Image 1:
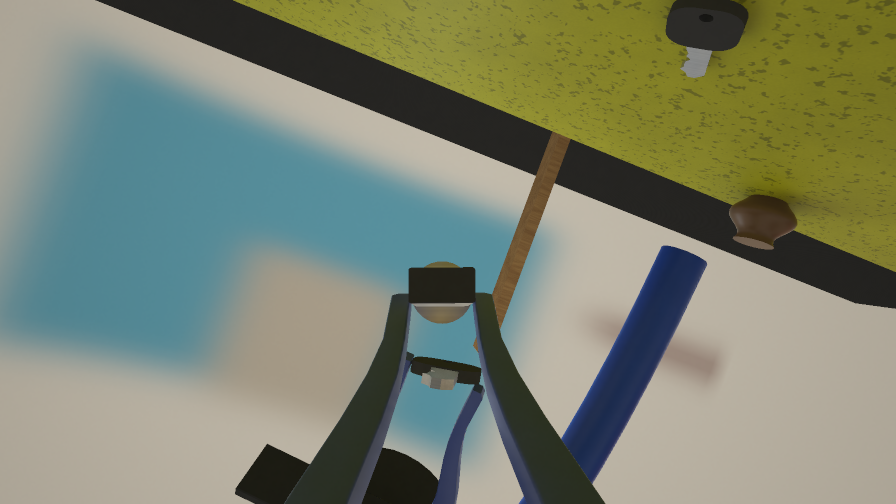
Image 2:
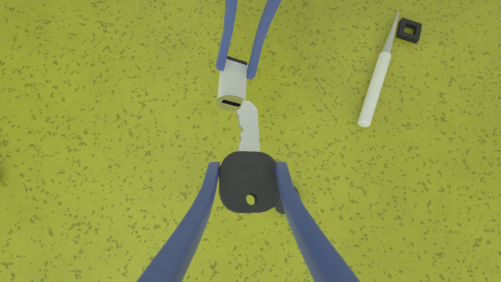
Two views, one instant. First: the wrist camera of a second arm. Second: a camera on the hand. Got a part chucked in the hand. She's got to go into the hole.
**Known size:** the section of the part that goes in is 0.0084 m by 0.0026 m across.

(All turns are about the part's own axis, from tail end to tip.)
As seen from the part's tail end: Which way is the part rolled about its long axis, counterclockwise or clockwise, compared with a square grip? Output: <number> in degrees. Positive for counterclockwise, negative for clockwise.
-14.1
